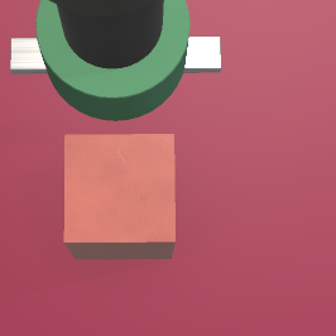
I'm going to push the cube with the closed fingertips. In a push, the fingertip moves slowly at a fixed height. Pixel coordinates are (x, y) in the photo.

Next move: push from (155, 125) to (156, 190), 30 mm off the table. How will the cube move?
It slides, and turns clockwise by about 20° (seen from above).

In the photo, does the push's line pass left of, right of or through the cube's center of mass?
Right of it
